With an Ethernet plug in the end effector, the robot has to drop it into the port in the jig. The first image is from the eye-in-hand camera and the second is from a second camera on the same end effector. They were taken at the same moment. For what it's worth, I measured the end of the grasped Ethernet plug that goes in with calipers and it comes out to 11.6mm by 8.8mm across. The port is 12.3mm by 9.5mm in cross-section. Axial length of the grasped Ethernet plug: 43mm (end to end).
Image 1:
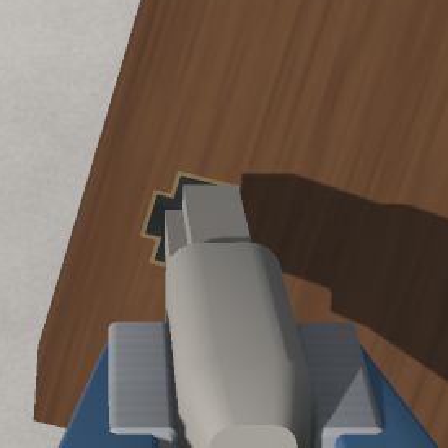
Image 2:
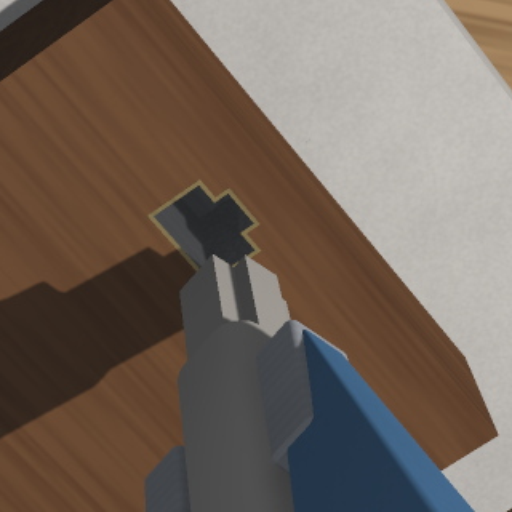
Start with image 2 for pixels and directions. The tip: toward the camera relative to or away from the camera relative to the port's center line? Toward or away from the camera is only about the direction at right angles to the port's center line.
Away
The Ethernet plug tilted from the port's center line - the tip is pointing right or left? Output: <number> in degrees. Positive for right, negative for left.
0
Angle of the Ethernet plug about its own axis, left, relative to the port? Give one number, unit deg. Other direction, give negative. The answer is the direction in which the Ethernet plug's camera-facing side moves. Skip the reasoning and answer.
+15
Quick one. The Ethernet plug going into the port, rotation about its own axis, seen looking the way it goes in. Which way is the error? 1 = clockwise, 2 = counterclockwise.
2
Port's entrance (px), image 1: x=194, y=224
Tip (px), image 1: x=209, y=227
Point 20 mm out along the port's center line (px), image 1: x=208, y=314
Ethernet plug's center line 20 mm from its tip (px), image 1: x=226, y=323
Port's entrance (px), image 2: x=204, y=233
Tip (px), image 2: x=232, y=295
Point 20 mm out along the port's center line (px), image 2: x=220, y=329
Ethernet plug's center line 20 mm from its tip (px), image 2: x=252, y=405
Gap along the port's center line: 8.4 mm
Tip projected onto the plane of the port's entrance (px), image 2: x=225, y=256
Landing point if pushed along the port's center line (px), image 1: x=203, y=193
